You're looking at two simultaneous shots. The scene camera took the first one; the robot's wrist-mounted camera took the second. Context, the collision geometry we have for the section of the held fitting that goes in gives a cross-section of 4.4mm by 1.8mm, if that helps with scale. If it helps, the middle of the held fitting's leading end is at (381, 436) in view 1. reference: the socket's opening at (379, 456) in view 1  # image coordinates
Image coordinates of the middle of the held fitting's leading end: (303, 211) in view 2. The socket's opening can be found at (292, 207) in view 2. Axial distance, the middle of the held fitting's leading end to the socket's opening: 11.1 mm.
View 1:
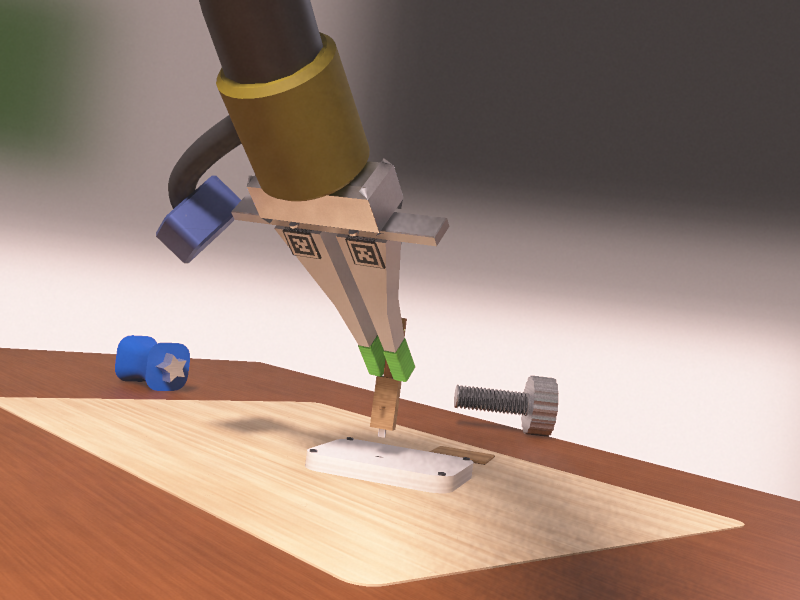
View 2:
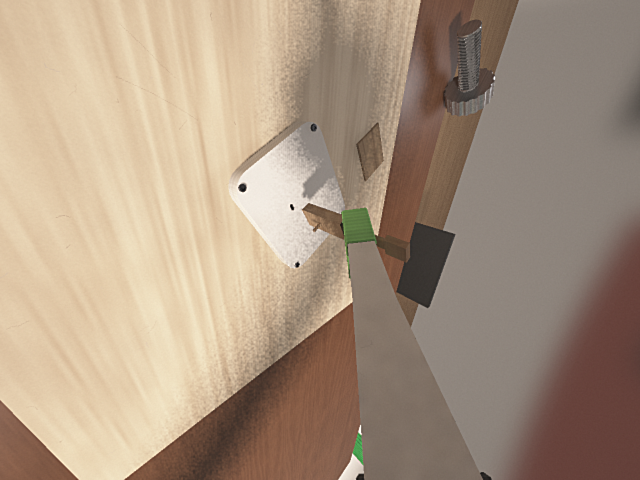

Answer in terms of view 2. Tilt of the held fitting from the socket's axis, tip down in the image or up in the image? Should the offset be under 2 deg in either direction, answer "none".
none
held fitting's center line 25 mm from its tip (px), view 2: (334, 224)
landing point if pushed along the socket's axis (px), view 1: (379, 456)
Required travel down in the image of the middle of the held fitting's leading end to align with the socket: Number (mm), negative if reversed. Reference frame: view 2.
-0.1
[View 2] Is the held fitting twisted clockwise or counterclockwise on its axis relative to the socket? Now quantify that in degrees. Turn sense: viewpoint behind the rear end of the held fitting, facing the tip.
Can't tell exactly from this view: probably between 7 deg clockwise and 27 deg counterclockwise. I'd look again from closer, or from another side.
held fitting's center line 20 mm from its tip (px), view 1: (386, 401)
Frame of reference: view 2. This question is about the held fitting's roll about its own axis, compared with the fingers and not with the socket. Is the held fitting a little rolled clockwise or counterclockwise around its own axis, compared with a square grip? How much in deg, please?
Unclear from this view: probably between 5 deg clockwise and 30 deg counterclockwise. A closer look or another angle would help.
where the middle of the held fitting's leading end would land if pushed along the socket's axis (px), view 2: (291, 207)
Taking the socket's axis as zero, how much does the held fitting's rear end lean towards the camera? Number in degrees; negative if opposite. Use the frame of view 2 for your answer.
0
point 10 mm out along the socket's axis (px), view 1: (381, 438)
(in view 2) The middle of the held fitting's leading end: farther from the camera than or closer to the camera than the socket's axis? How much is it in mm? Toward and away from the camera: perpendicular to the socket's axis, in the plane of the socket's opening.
0.2 mm closer
